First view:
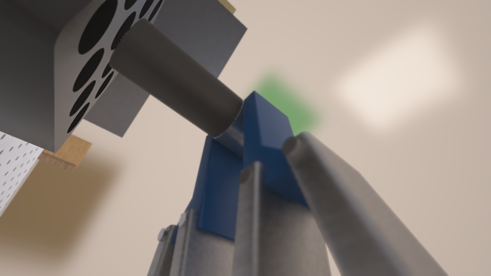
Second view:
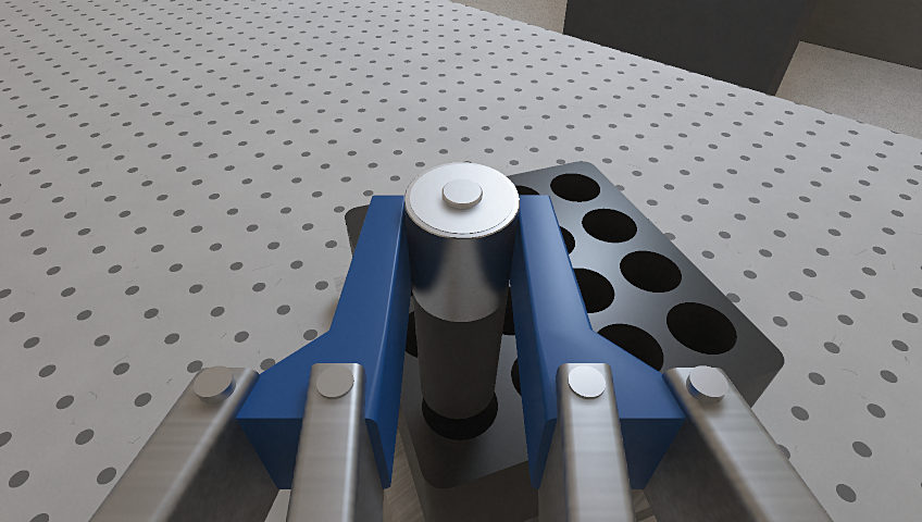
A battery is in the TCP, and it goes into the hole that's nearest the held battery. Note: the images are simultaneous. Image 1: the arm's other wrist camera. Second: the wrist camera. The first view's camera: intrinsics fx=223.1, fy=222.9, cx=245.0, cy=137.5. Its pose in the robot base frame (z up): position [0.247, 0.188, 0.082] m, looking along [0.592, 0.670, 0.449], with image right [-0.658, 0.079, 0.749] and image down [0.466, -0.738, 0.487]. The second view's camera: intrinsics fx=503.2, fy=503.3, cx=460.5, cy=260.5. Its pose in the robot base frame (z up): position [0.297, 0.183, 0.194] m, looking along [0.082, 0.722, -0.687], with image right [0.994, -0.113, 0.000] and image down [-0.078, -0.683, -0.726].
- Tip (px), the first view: [127, 42]
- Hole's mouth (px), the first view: [98, 26]
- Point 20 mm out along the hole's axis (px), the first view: [154, 64]
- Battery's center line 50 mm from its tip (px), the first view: [234, 123]
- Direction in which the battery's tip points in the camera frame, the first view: [-0.74, -0.55, -0.40]
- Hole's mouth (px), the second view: [459, 404]
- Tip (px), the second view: [457, 384]
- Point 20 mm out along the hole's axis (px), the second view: [459, 364]
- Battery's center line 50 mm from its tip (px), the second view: [460, 269]
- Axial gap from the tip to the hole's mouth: 9.0 mm
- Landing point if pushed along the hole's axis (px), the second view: [458, 401]
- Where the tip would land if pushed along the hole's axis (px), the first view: [100, 24]

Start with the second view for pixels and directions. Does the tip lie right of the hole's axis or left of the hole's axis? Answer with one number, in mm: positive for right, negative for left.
-0.5

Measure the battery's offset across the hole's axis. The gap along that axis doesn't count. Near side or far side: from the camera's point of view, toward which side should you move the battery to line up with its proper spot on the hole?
Near side

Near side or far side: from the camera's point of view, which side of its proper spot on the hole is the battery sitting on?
Far side

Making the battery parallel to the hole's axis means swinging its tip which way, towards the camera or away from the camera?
Towards

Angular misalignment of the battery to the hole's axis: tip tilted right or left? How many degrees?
Left, 1°

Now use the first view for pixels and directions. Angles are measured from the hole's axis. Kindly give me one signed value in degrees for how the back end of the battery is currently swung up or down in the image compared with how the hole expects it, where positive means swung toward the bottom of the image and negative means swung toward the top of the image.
+3°

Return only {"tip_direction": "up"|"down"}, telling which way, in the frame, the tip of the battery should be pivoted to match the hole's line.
{"tip_direction": "down"}
